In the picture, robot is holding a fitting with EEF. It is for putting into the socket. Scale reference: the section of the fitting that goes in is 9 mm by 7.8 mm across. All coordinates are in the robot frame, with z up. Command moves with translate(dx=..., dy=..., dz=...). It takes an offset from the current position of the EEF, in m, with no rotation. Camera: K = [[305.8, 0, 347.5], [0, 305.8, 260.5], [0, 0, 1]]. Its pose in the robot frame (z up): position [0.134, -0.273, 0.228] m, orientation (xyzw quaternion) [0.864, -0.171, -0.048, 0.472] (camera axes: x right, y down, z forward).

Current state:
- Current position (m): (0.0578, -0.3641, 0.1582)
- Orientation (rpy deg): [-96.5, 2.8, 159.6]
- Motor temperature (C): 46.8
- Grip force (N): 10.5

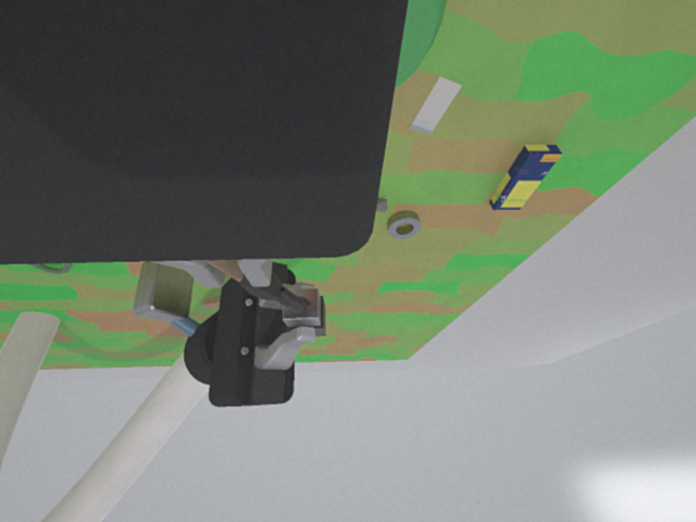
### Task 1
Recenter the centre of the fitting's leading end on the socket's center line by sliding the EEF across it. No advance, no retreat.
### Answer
translate(dx=0.0003, dy=0.0005, dz=-0.0036)
